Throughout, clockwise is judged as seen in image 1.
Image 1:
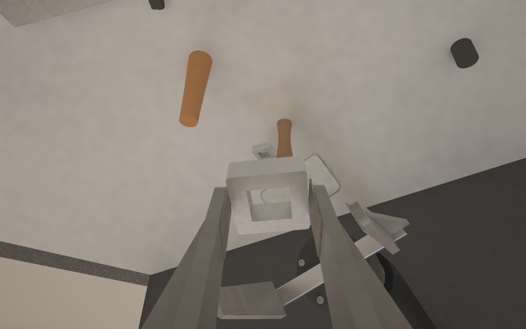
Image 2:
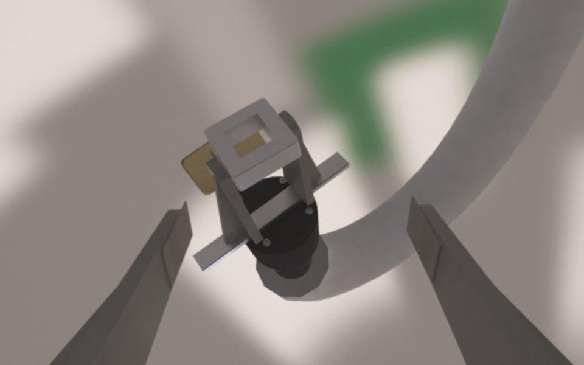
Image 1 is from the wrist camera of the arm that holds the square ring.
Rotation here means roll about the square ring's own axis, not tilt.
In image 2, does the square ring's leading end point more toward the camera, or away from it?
toward

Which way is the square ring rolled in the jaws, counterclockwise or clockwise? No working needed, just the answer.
counterclockwise

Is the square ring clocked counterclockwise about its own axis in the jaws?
yes
